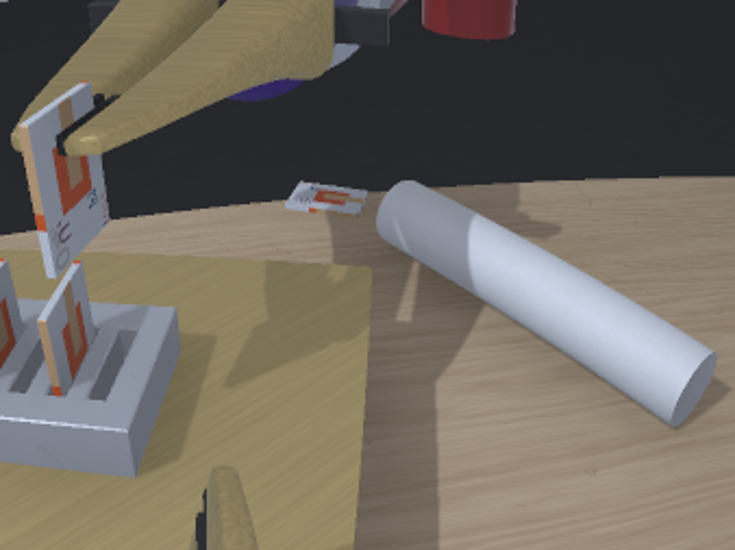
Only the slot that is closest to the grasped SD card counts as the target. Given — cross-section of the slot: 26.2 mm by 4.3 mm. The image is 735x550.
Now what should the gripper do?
Turn the grasped SD card 9 deg counterclockwise, as seen from its rear end. Shift the grasped SD card 3.1 mm right and 1.2 mm to the far side. Then slide it straight in.

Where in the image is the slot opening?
(113, 361)

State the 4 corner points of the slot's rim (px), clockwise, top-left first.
(119, 327), (136, 328), (105, 399), (86, 397)

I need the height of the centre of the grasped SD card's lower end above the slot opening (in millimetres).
30.9 mm

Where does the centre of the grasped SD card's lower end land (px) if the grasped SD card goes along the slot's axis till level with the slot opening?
(100, 366)

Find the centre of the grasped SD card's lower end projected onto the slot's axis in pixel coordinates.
(94, 243)
